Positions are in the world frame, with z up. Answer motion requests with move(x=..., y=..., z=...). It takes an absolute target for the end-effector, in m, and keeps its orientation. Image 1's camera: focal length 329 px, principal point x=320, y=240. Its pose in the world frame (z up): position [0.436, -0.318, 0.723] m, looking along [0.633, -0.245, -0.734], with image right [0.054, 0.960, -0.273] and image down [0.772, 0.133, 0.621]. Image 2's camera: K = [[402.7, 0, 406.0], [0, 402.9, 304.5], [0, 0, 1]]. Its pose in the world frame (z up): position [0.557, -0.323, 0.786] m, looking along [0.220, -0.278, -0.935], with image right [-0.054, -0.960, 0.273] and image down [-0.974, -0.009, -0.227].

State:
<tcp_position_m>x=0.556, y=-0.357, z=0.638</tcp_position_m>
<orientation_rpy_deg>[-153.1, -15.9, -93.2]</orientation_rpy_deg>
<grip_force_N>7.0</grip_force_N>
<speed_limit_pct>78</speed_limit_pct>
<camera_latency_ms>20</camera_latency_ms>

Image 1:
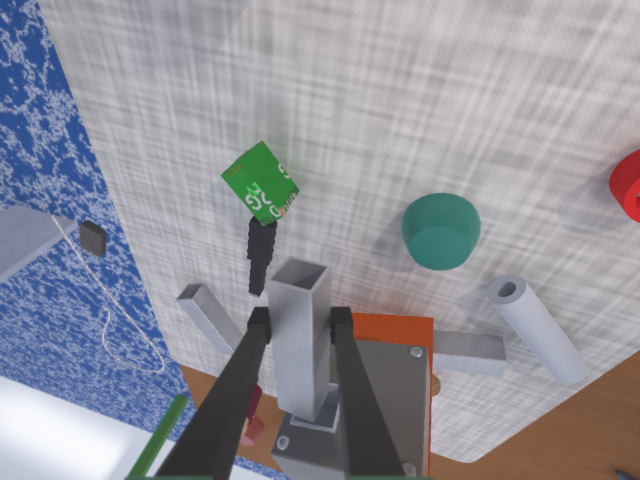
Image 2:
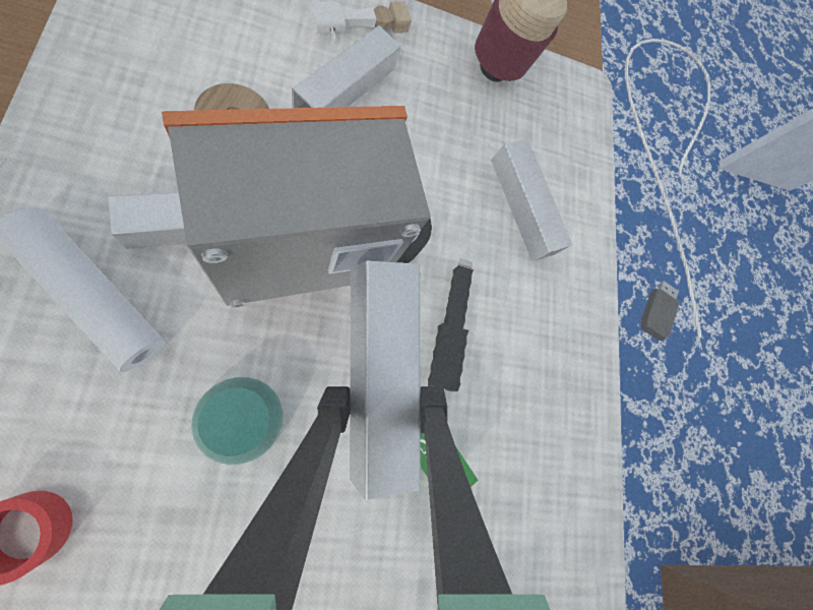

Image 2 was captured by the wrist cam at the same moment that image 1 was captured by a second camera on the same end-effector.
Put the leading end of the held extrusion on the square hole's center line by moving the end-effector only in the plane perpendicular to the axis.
move(x=0.555, y=-0.350, z=0.638)
